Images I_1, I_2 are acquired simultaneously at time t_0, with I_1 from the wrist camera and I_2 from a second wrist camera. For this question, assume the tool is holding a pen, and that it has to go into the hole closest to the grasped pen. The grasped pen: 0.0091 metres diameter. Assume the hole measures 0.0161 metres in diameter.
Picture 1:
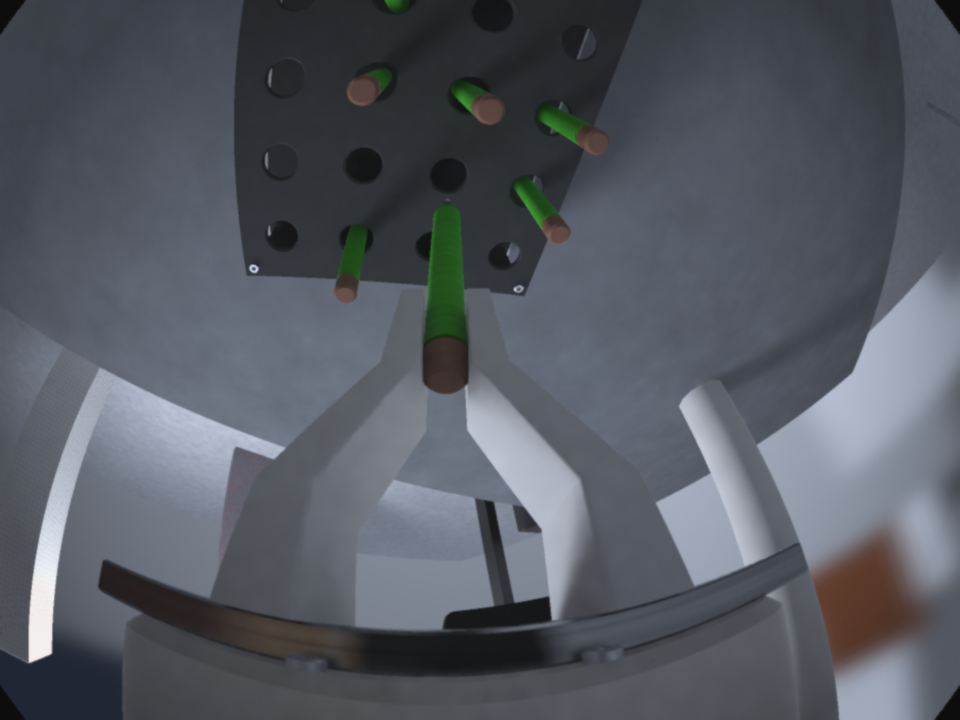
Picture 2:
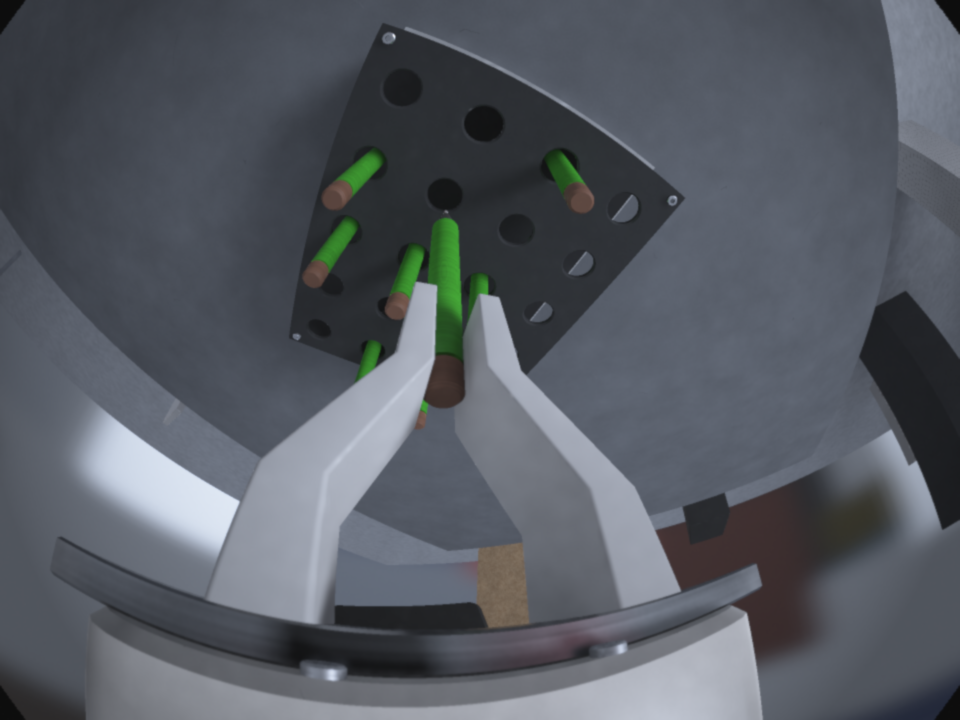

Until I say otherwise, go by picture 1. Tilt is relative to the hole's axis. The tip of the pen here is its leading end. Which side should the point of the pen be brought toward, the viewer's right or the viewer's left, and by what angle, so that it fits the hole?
The viewer's left, 5°
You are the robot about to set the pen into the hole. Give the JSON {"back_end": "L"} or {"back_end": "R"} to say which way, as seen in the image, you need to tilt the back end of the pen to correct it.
{"back_end": "R"}
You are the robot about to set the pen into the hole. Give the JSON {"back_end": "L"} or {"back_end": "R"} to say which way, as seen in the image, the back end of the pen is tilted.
{"back_end": "L"}
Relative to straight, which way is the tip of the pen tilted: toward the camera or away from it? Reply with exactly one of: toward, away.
away
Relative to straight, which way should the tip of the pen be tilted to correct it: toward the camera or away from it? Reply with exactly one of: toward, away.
toward
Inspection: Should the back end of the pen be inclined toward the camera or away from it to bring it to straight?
The back end should be inclined 2° away from the camera.
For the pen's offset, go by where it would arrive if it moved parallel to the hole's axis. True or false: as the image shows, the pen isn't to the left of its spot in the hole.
False
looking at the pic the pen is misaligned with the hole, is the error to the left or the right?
to the left
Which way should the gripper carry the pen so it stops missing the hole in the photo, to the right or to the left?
It should carry it to the right.
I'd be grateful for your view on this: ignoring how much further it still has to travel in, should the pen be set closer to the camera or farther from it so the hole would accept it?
closer
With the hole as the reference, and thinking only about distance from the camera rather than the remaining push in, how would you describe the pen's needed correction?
Closer to the camera
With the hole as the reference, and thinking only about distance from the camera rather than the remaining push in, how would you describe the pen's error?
Further from the camera than the target
